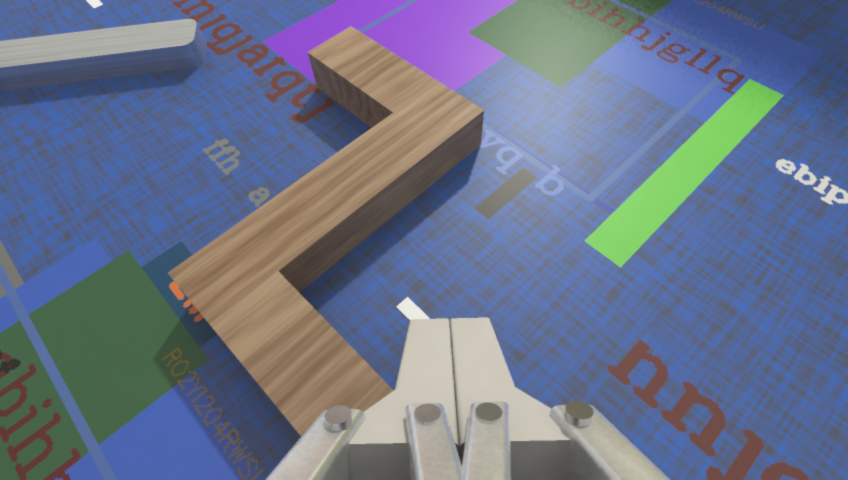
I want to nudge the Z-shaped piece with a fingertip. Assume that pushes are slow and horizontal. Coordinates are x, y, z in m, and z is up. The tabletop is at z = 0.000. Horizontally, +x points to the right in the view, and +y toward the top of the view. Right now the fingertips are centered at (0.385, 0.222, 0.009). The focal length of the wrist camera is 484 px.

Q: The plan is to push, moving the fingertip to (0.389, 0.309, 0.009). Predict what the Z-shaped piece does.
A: It slides, and turns counterclockwise by about 15° (seen from above).
